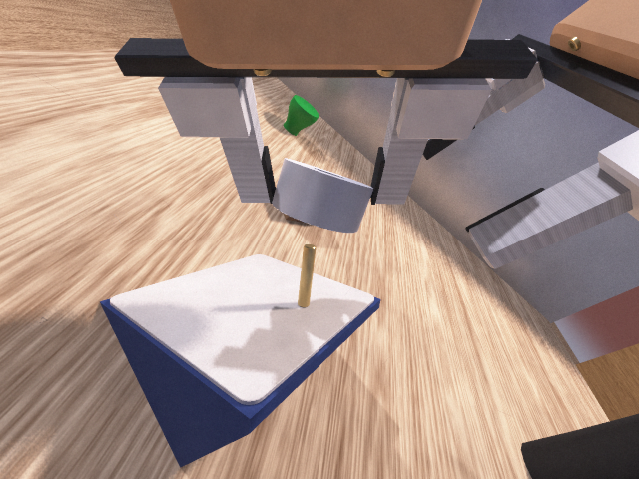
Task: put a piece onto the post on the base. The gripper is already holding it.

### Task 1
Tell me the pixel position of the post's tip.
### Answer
(309, 245)
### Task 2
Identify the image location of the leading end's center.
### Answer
(315, 215)
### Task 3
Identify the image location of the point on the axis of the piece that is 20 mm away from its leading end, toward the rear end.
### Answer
(328, 175)
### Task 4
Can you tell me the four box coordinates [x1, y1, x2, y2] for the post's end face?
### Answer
[304, 244, 315, 247]
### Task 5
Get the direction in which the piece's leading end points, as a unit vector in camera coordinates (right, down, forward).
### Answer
[-0.31, 0.92, 0.26]
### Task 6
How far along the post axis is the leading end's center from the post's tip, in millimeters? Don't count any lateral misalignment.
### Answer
19.1 mm
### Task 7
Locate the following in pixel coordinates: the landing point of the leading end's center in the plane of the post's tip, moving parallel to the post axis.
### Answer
(311, 253)
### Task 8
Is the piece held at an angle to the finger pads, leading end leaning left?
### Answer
Yes
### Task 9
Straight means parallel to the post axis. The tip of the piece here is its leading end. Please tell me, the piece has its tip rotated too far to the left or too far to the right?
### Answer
Too far to the left.
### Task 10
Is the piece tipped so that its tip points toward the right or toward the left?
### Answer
Its tip points toward the left.
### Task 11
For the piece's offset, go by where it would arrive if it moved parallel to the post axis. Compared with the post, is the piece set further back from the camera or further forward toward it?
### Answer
Further forward
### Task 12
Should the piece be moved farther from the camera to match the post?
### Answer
Yes
